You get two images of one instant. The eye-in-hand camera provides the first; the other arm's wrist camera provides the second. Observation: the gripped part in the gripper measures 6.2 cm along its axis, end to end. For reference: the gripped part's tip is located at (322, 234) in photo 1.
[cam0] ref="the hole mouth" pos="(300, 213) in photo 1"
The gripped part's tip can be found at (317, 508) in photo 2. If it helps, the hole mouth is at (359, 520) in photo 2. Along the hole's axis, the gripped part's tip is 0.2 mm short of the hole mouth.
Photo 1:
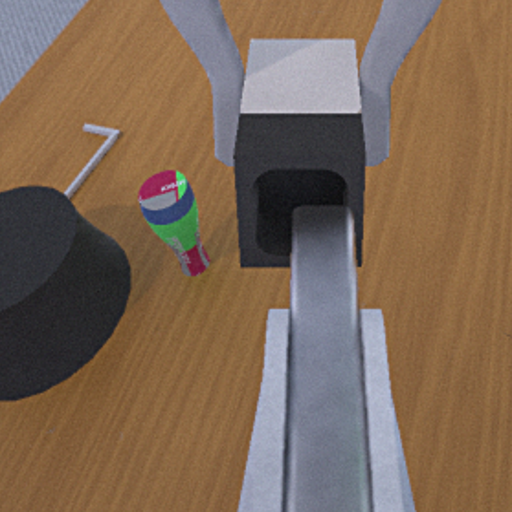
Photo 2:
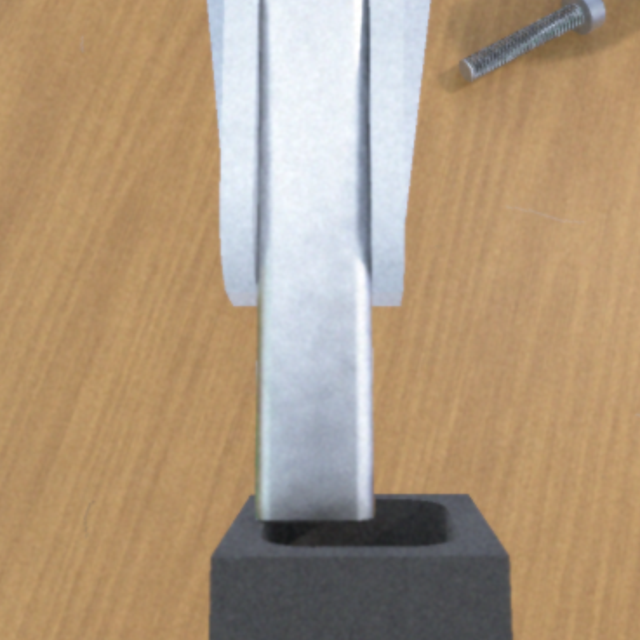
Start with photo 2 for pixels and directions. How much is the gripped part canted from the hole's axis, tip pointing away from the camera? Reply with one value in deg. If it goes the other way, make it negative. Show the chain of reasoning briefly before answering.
If it were straight, the gripped part would be seen about 80° from end-on
It's seen about 80° from end-on
Its rear end leans 80 - 80 = 0°
Final answer: 0
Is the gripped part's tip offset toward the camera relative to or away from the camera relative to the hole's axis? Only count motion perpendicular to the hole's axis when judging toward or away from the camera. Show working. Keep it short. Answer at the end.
Photo 2: tip at (317, 508), hole at (359, 520)
Photo 1: tip at (322, 234), hole at (300, 213)
Let g be the gap along the axis, d the offset away from photo 2's camera, and s the offset to the right in photo 2
s ≈ -4.0 mm
In photo 2 it looks 1.1 mm out along the axis: 0.98 g + 0.19 d = 1.1
In photo 1 it looks 3.7 mm out along the axis: 0.69 g + 0.73 d + 0.04 s = 3.7
Solving: g = 0.1 mm, d = 5.2 mm
Final answer: away
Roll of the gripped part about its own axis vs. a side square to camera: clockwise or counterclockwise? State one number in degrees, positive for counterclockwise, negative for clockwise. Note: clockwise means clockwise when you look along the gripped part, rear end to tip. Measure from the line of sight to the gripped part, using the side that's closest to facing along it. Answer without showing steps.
-3
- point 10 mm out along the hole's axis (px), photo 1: (299, 255)
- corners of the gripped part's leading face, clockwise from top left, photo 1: (292, 204), (353, 204), (351, 263), (293, 264)
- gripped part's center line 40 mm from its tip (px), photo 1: (326, 449)
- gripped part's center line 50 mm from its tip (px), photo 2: (316, 22)
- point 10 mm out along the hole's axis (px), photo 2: (358, 408)
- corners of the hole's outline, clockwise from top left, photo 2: (276, 499), (442, 498), (466, 546), (253, 547)
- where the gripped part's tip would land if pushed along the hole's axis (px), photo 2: (317, 509)
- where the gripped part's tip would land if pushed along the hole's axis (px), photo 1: (322, 234)
